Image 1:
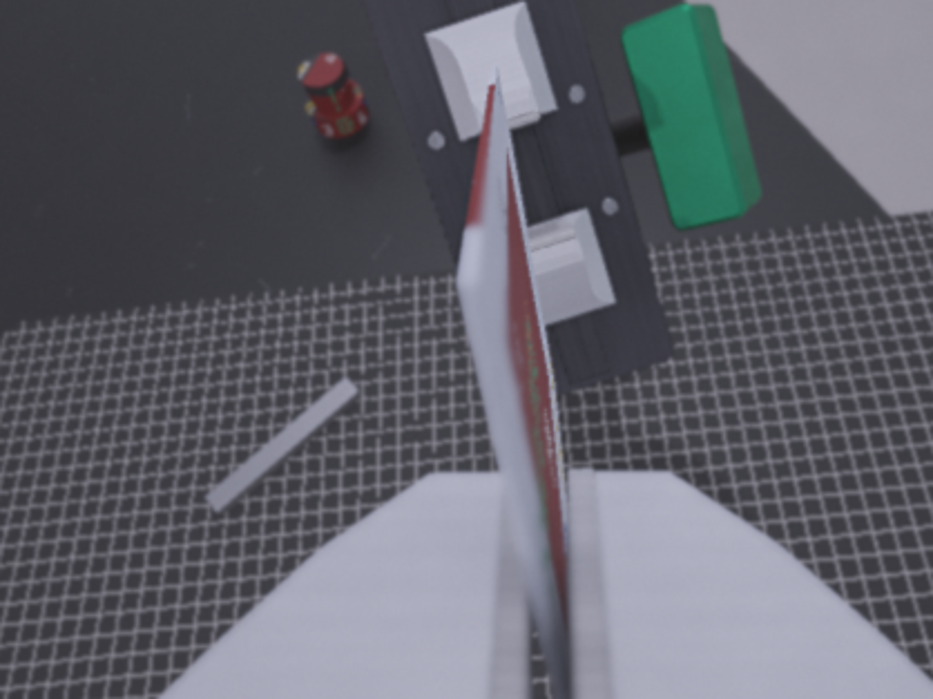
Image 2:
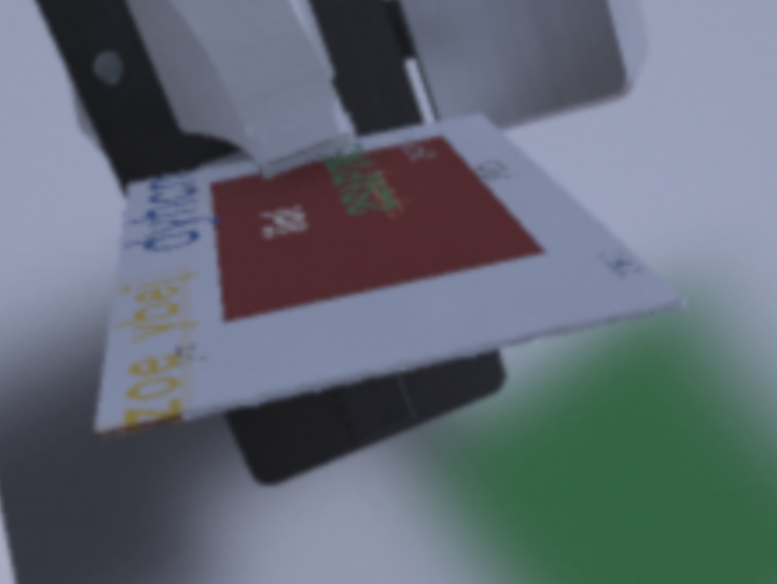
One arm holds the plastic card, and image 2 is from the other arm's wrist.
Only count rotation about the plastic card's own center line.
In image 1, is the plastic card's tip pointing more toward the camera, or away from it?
Away
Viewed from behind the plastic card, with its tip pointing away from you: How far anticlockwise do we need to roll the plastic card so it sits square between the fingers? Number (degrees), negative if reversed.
-9
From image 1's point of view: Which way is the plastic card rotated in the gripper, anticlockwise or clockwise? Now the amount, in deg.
Anticlockwise, 9°
